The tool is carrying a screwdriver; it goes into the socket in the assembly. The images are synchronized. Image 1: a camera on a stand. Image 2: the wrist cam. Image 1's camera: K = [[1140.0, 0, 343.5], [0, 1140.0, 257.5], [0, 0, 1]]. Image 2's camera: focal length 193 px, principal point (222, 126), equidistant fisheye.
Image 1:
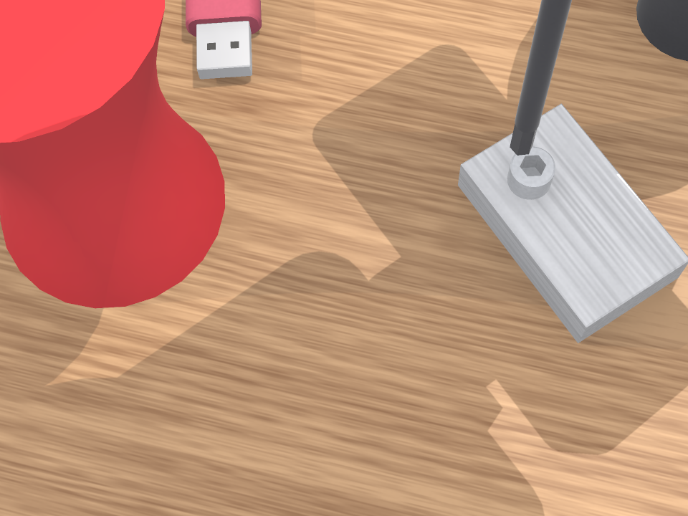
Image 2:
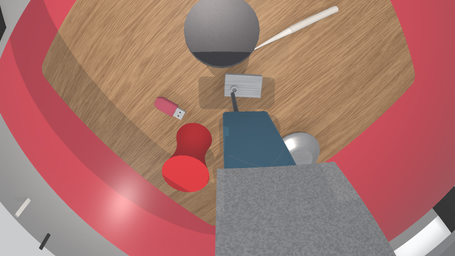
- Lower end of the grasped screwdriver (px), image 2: (232, 93)
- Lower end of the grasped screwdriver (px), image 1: (521, 146)
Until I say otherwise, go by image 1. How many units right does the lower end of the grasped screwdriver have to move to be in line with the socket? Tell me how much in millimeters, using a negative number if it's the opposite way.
3.2
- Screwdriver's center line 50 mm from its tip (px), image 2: (235, 110)
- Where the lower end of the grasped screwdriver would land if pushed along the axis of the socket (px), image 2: (232, 92)
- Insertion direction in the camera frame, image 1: [0.03, 0.37, 0.93]
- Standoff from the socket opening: 6.9 mm
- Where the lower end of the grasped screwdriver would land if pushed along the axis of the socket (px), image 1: (517, 162)
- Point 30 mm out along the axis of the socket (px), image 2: (236, 98)
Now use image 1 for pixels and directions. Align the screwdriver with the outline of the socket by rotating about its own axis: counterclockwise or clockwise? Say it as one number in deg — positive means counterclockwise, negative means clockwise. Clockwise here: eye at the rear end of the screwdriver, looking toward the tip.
-3
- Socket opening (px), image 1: (533, 165)
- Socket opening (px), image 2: (234, 90)
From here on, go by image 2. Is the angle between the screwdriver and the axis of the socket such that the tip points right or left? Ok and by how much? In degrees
0°
